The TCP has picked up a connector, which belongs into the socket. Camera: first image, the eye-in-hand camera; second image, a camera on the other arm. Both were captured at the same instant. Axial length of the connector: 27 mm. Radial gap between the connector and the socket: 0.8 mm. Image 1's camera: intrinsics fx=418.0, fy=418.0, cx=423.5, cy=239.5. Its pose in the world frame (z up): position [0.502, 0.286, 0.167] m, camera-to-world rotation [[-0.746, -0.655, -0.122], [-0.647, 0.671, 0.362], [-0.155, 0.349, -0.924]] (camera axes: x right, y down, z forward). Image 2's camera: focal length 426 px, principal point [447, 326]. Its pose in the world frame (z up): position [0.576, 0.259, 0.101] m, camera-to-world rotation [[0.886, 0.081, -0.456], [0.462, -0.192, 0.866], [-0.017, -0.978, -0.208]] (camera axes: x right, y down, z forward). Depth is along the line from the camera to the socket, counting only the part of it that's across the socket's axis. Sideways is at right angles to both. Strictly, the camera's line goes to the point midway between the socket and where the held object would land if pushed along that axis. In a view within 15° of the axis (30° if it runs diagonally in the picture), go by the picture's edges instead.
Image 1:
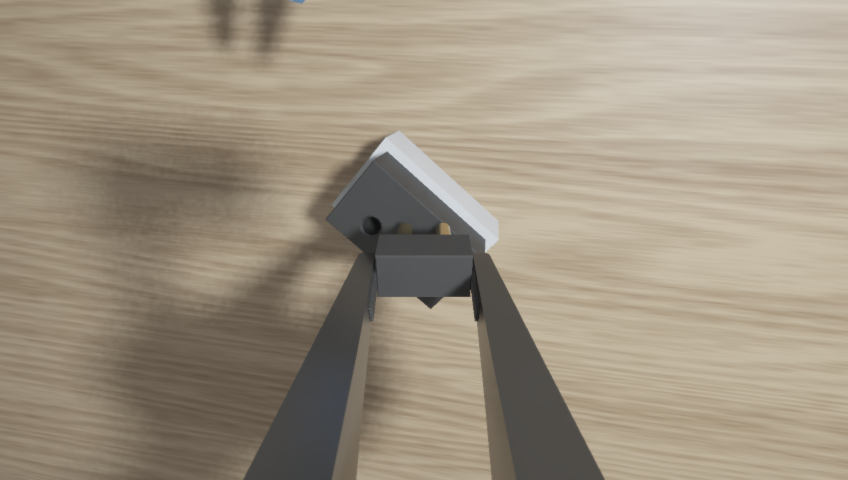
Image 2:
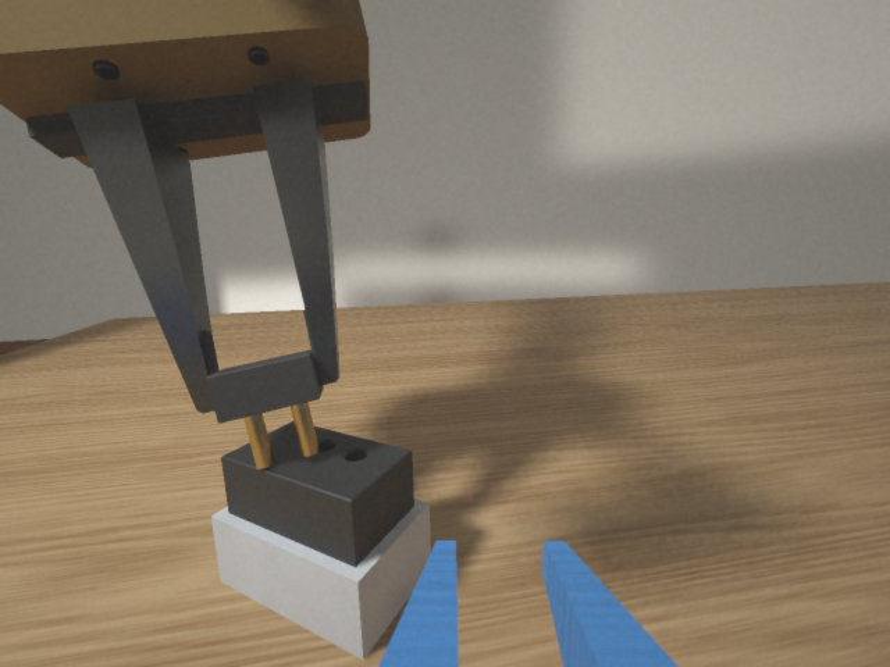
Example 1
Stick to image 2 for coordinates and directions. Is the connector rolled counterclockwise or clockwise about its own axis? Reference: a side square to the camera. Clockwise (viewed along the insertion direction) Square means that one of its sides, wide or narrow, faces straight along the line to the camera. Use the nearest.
Clockwise
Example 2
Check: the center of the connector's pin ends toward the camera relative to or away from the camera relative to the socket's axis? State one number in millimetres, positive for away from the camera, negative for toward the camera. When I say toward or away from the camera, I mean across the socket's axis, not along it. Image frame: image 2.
-3.1
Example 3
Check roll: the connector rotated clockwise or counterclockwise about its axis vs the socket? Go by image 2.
Counterclockwise
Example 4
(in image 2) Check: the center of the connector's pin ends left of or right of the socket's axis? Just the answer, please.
Left
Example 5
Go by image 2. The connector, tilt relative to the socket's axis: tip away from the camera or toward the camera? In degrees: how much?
Toward, 9.1°
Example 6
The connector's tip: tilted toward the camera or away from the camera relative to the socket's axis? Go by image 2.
Toward
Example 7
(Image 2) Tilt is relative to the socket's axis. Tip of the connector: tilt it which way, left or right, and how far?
7.9° to the left
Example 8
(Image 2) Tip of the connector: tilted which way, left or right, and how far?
7.9° to the right
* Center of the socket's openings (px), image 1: [384, 238]
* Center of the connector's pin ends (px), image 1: [423, 229]
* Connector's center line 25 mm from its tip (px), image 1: [423, 272]
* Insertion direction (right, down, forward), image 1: [0.16, -0.35, 0.92]
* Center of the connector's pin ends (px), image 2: [288, 458]
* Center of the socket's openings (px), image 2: [339, 449]
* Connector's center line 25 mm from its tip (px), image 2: [266, 370]
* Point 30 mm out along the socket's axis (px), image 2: [331, 350]
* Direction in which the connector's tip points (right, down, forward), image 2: [0.20, 0.97, 0.10]
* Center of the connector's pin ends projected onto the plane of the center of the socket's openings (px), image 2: [289, 464]
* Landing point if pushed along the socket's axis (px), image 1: [424, 227]
